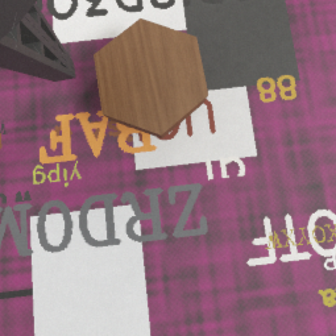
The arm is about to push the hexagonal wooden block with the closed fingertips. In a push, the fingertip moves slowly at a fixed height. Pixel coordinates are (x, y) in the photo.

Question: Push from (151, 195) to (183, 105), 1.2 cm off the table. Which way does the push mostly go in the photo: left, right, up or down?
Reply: up

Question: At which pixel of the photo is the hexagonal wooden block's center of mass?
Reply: (151, 80)

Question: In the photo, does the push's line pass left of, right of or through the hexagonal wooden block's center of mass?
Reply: Right of it

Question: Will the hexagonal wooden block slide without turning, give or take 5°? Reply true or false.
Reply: false
